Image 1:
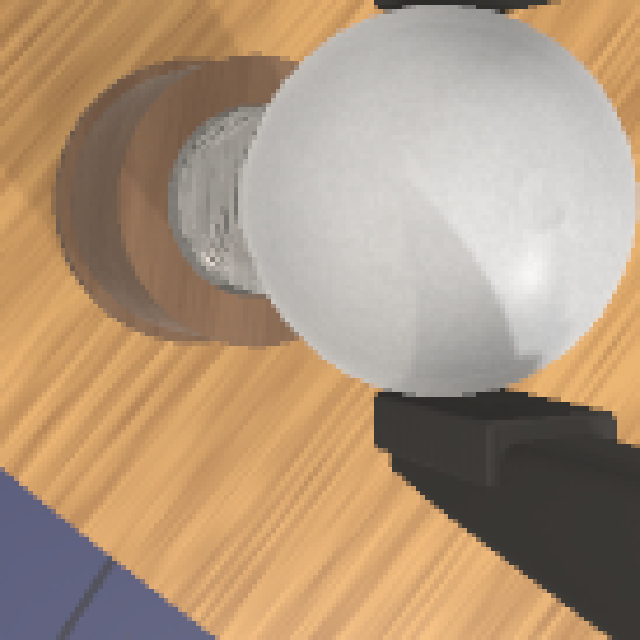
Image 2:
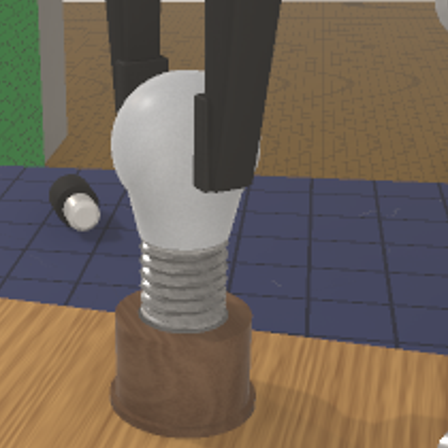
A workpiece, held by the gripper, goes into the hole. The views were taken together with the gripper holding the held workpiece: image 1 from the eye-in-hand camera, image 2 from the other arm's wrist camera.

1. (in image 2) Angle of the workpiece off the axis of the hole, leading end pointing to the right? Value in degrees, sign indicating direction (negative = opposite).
0
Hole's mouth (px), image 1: [259, 201]
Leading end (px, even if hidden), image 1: [260, 200]
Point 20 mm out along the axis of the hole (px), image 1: [316, 201]
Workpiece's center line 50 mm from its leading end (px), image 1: [427, 200]
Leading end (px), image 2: [183, 312]
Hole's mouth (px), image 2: [183, 312]
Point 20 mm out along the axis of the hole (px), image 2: [183, 252]
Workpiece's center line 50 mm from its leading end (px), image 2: [184, 154]
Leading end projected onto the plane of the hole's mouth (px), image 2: [183, 312]
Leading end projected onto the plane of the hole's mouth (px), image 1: [259, 200]
